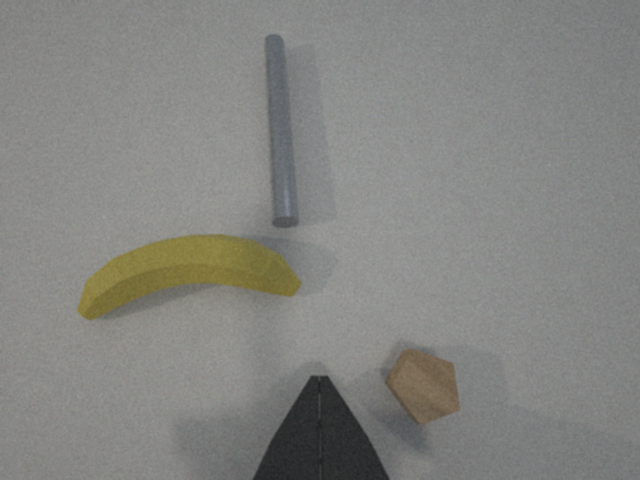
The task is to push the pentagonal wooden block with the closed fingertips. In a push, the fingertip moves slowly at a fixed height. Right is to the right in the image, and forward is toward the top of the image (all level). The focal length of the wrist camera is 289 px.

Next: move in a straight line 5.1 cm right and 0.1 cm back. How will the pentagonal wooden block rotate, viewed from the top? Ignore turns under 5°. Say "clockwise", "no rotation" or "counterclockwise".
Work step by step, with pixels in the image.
The push goes from (319, 383) to (421, 385).
In the image, it goes mostly right.
The center of mass is at (421, 383).
The push's line passes through the center of mass.
Pushing right, through the center of mass, slides it with almost no turn.
Answer: no rotation
